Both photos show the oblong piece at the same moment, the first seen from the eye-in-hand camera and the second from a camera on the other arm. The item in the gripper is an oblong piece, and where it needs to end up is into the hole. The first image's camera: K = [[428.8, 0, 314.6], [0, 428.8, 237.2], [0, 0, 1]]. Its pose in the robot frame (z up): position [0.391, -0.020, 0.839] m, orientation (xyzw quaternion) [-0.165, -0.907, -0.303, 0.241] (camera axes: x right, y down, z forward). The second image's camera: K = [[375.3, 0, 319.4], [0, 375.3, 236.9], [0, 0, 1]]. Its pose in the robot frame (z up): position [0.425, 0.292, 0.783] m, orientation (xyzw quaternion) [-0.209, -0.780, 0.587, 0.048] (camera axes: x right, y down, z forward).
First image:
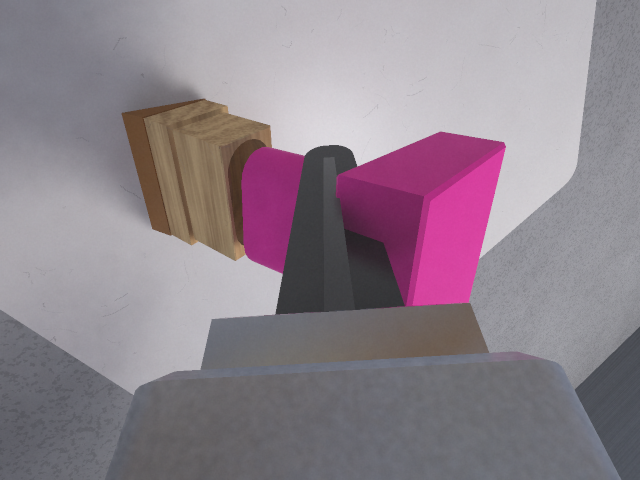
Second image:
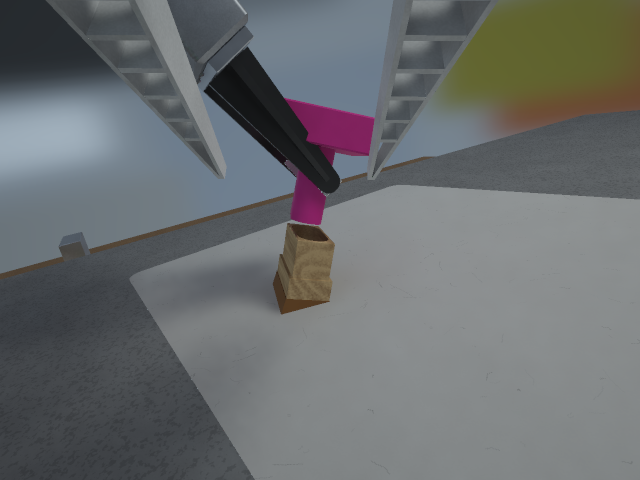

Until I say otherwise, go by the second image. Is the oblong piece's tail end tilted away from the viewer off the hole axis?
yes
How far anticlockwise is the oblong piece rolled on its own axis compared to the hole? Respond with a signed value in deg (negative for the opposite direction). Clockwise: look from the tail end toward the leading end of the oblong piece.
-8.1
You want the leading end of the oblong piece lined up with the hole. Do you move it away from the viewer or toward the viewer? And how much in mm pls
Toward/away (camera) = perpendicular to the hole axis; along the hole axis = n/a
0 mm
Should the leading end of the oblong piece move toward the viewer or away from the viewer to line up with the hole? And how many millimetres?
0 mm
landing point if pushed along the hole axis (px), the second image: [303, 231]
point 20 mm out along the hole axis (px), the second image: [314, 203]
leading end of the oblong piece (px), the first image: [262, 206]
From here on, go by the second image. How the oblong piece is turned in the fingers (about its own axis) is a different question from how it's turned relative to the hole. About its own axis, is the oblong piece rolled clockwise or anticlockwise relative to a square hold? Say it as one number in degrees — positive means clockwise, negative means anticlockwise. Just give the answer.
+15.0
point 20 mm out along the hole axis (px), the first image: [294, 213]
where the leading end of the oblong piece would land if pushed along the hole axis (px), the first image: [244, 199]
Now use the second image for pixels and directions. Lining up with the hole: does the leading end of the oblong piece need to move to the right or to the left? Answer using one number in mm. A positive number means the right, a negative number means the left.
+4
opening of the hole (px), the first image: [253, 195]
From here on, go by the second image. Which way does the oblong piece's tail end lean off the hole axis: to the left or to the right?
right
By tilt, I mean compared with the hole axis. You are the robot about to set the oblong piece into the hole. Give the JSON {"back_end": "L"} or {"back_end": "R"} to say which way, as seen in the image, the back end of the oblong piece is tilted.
{"back_end": "R"}
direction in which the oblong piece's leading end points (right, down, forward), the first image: [-0.81, -0.29, 0.51]
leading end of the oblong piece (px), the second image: [305, 218]
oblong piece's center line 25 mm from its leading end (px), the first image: [322, 226]
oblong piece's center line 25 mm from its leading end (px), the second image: [312, 180]
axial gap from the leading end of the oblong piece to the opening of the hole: 9 mm
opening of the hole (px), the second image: [309, 232]
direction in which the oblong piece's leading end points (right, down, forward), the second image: [-0.19, 0.96, 0.19]
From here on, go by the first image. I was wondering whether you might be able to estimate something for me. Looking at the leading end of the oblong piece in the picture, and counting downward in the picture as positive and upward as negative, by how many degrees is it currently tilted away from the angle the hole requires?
+3.5°
